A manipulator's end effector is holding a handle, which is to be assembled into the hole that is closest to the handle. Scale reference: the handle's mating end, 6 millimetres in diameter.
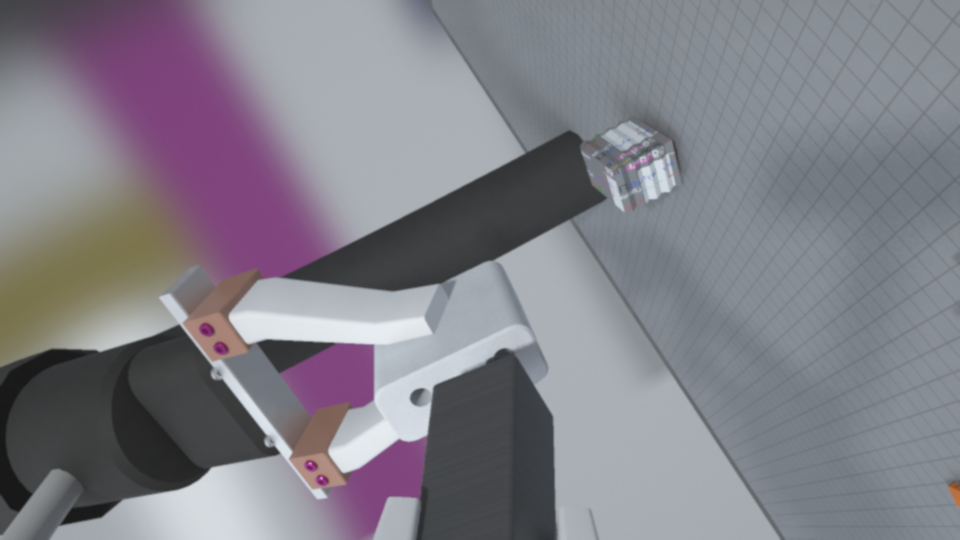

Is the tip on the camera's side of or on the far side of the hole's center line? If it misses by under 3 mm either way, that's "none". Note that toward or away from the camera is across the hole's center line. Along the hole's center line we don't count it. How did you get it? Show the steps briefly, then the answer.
Tip at (495, 364), hole at (504, 357)
Gap along the axis ≈ 0.7 mm
Pushed straight in, it lands at (495, 362)
Its miss has a component of 2.0 px away from the camera
Scale that way ≈ 2.91 px/mm
Offset = 2.0 / 2.91 = 0.7 mm
Answer: none

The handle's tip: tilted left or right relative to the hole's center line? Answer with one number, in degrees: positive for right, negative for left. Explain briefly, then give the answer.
Tip at (495, 364)
50 mm back along its center line: (489, 500)
If it were straight, that would be at (532, 483)
The difference has a component of 47.0 px left
At about 4.48 px/mm, that's 47.0 / 4.48 = 10.5 mm
Its tail end leans asin(10.5 / 50) = 12° that way, so its tip points right
Answer: 12

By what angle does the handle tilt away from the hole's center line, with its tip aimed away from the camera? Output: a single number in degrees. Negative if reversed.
-2
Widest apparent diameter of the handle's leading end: 20 px
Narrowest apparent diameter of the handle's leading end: 16 px
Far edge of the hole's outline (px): (507, 366)
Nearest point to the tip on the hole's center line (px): (504, 359)
